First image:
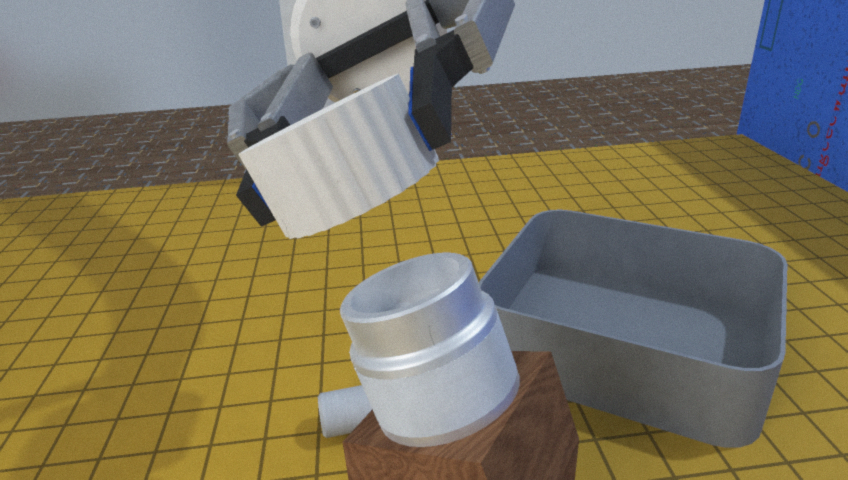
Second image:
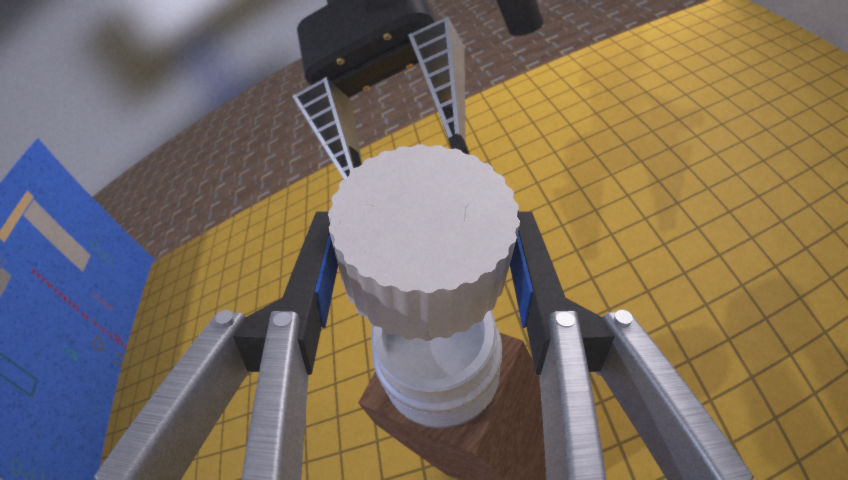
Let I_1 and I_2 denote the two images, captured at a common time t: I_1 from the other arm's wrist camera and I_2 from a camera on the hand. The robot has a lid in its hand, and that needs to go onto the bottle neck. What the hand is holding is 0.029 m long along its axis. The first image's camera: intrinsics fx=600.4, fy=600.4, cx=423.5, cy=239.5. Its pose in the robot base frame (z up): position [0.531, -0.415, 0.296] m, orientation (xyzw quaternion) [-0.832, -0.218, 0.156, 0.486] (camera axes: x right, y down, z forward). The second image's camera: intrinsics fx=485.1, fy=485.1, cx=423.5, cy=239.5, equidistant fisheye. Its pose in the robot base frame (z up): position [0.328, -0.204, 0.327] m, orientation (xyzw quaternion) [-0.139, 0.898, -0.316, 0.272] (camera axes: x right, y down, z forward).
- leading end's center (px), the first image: [361, 195]
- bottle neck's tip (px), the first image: [404, 283]
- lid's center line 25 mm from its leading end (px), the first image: [324, 124]
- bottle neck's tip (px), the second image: [433, 330]
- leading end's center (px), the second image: [423, 265]
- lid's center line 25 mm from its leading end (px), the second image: [423, 217]
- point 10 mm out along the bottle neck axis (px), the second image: [430, 319]
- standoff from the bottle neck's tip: 35.7 mm
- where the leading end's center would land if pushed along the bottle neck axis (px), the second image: [433, 314]
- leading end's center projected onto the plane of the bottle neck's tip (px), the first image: [400, 292]

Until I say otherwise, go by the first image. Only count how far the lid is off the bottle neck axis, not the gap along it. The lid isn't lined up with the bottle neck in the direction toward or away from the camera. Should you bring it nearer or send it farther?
Farther

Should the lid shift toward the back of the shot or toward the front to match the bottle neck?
Toward the back

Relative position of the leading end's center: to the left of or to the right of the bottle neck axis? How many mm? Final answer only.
left, 2.4 mm

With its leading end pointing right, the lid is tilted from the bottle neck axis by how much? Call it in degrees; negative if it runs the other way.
6
